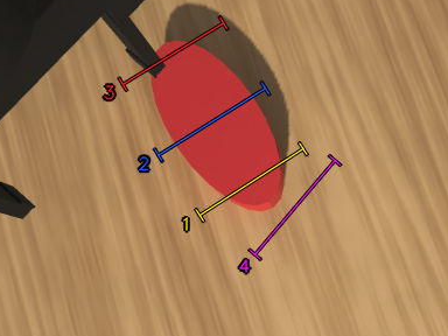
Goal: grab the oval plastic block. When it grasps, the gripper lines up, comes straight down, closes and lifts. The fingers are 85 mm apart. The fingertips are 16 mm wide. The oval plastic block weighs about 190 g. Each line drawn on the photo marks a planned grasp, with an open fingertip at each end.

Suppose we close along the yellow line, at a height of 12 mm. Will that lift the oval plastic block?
Yes.
